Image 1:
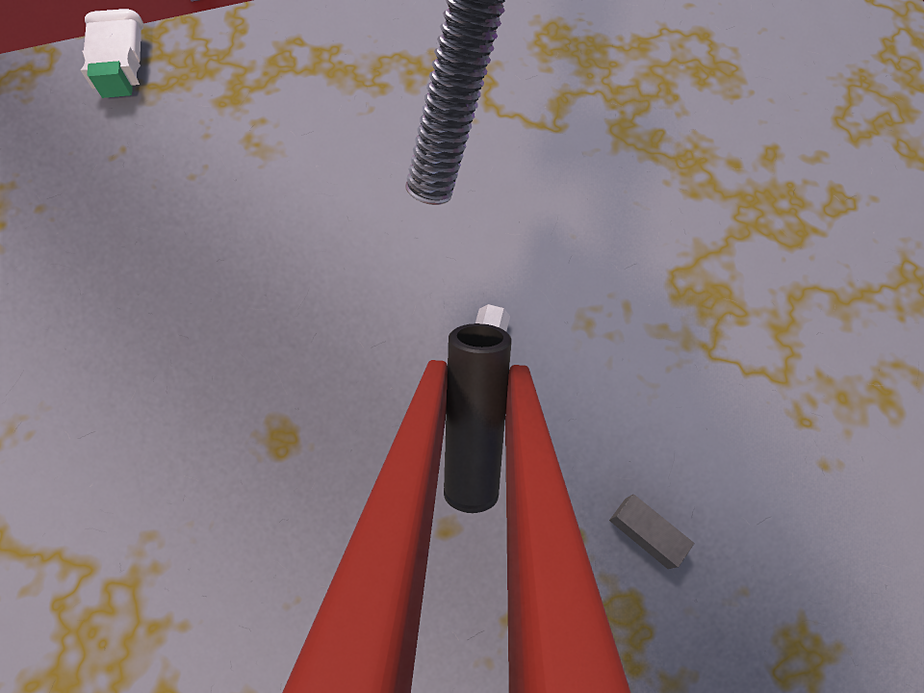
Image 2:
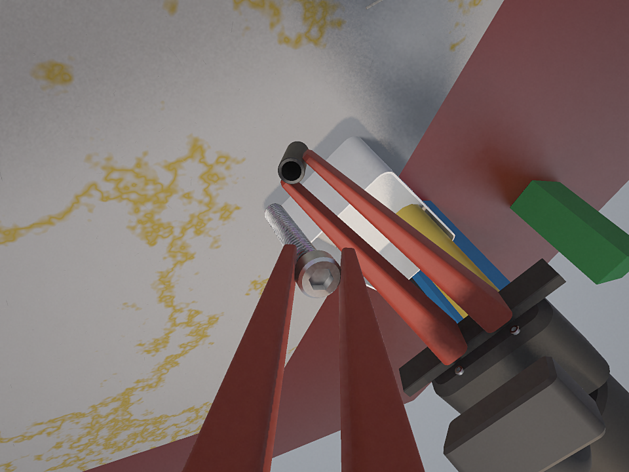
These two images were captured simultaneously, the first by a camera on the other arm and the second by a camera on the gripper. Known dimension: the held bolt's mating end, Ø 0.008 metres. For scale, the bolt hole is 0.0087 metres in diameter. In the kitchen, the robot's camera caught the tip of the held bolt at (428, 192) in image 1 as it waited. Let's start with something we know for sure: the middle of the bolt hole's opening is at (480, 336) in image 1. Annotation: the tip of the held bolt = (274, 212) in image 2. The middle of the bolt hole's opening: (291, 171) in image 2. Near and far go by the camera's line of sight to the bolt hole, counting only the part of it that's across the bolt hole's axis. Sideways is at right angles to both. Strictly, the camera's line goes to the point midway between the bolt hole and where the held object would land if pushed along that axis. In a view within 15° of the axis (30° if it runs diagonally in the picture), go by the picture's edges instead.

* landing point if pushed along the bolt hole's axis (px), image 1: (426, 341)
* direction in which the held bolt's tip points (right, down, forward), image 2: [-0.31, -0.37, 0.88]
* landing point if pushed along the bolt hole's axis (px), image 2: (281, 191)
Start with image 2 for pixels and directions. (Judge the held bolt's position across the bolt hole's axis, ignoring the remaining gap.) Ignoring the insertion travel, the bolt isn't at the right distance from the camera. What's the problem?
It's too far from the camera.
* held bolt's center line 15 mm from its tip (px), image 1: (450, 104)
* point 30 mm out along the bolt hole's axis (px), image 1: (489, 173)
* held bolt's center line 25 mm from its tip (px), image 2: (291, 237)
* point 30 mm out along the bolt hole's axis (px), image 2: (284, 191)
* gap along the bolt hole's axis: 27 mm
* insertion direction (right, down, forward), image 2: [0.04, -0.39, 0.92]
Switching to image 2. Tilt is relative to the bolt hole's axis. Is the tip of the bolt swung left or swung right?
It's swung left.
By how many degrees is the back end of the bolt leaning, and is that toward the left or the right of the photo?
19°, toward the right.
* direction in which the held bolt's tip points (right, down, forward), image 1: [-0.25, 0.70, 0.67]
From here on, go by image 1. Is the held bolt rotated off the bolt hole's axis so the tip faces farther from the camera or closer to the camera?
farther
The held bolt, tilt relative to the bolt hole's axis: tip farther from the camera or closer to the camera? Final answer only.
farther
